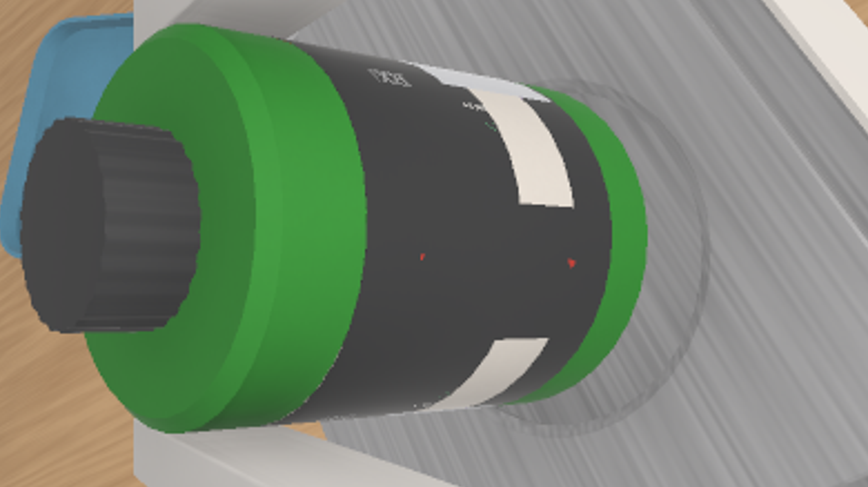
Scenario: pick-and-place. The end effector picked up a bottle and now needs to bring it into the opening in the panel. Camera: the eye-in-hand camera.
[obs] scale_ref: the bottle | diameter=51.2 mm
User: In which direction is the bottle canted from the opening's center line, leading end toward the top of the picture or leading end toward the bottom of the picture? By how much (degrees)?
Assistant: 0 degrees
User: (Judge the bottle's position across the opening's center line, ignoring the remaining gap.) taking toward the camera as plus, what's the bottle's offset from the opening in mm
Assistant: +1.7 mm
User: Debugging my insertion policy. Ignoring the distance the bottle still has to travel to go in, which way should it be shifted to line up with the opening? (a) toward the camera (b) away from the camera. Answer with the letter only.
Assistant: b
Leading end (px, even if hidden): (510, 246)
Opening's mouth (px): (535, 259)
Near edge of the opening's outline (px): (696, 265)
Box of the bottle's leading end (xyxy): [408, 101, 642, 389]
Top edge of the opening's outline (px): (544, 92)
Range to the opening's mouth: 16.9 cm
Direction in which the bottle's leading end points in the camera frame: [0.84, 0.01, 0.54]
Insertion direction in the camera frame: [0.84, 0.00, 0.54]
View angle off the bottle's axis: 40 degrees
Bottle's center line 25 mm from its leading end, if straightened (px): (397, 241)
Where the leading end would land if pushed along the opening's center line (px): (545, 247)
